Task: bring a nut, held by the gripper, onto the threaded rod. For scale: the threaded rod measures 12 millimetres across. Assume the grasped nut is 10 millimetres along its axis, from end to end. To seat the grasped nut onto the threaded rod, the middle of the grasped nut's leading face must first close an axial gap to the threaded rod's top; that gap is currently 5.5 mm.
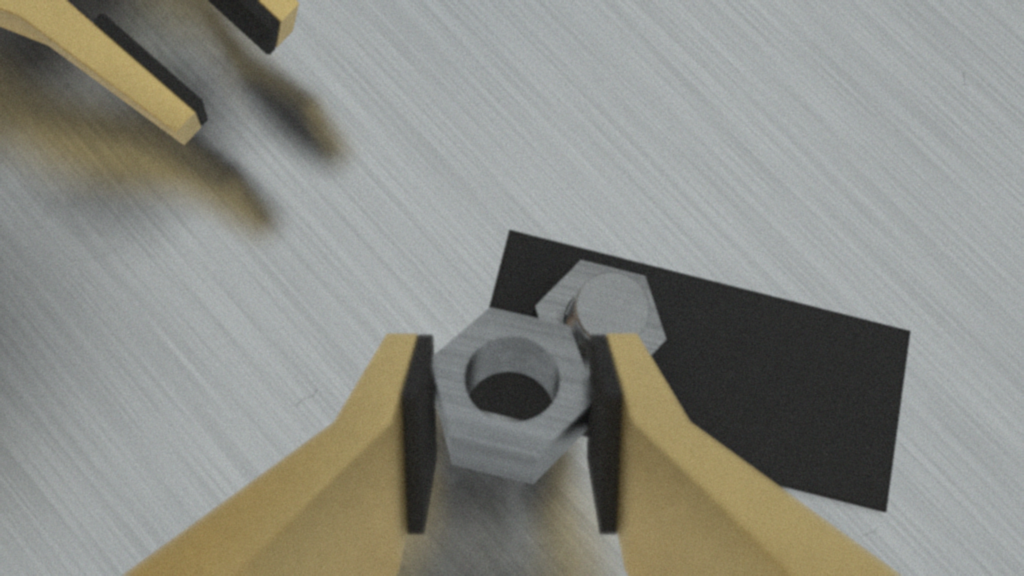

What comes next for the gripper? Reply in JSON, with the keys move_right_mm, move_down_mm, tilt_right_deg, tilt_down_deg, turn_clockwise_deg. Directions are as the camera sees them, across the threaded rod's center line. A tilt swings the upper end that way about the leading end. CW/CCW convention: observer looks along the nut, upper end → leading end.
{"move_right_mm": 15.9, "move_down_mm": -16.1, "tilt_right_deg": 1, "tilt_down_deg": 19, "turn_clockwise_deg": 0}
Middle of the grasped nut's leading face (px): (509, 411)
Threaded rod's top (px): (612, 307)
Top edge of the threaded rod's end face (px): (611, 271)
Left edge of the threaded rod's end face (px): (574, 307)
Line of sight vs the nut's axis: 25°
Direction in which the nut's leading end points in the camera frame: [-0.03, 0.54, 0.84]
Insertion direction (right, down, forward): [-0.05, 0.23, 0.97]
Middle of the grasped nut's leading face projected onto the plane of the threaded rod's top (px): (507, 414)
